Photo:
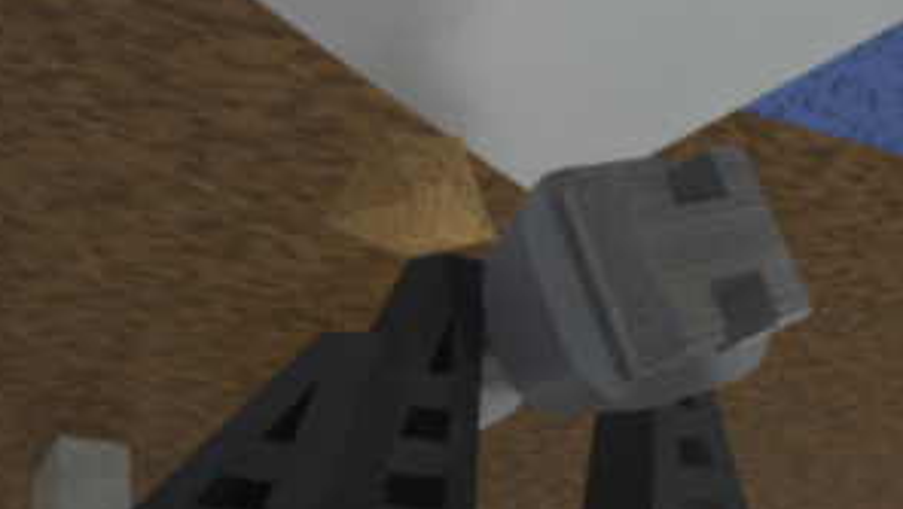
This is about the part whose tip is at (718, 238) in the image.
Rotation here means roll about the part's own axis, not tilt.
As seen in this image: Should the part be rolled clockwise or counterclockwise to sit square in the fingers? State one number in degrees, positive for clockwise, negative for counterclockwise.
19.8

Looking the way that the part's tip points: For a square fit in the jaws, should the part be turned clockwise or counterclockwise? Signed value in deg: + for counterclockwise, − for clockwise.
19.8

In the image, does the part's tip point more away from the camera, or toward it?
Toward

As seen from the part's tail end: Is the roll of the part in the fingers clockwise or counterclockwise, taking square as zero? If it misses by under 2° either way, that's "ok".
Clockwise
